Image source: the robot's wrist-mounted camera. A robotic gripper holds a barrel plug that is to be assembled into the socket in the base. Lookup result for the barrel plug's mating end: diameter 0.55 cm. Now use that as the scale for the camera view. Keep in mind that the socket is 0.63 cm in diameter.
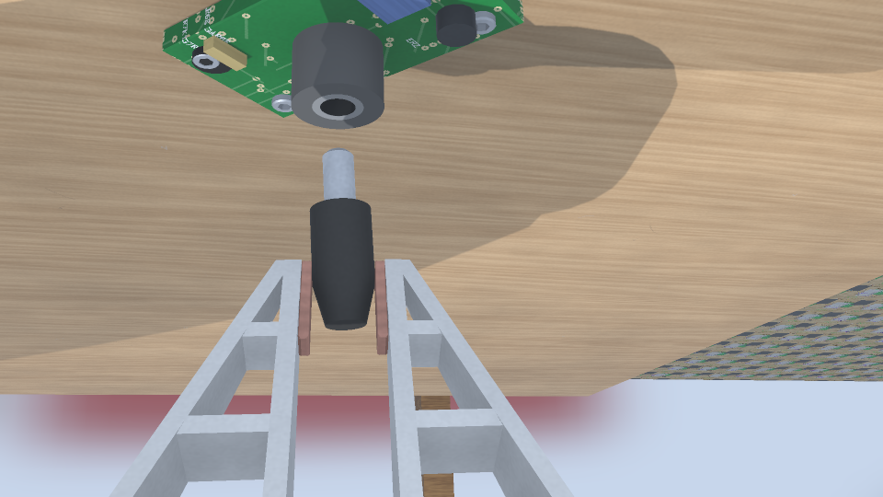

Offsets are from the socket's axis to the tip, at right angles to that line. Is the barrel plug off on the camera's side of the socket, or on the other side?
the other side
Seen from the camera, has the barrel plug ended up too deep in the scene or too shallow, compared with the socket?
Too deep
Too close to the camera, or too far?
Too far.
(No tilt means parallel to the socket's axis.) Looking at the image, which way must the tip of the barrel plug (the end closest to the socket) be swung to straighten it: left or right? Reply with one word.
right
